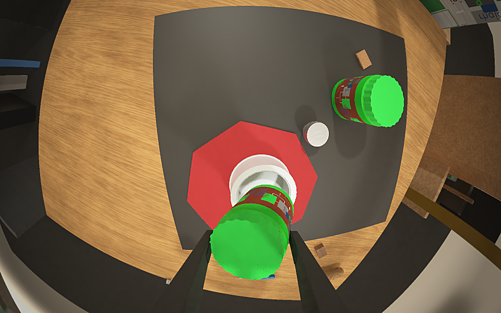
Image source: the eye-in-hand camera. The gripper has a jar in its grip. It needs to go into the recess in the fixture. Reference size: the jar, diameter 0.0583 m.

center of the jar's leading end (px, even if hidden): (267, 209)
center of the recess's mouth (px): (264, 196)
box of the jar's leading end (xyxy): [243, 185, 291, 230]
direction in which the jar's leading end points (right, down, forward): [0.28, -0.13, 0.95]
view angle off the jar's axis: 26°
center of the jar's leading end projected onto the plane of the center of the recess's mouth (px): (264, 199)
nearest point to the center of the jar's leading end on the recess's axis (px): (267, 205)
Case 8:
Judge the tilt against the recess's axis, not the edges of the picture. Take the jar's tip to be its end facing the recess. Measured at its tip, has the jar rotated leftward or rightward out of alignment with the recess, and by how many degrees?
Rightward, 18°
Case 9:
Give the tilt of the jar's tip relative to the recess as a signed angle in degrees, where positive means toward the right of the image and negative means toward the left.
+18°
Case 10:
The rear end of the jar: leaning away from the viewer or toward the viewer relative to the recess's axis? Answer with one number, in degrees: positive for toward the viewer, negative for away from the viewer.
14
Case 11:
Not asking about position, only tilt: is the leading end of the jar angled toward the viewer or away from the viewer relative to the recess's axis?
away
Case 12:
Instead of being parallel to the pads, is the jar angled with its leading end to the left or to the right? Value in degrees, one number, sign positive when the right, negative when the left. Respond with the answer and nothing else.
15
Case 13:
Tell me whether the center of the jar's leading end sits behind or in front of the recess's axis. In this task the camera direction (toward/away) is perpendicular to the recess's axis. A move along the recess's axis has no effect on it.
behind
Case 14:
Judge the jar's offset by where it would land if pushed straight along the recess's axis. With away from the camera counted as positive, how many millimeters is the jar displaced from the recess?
4.6 mm
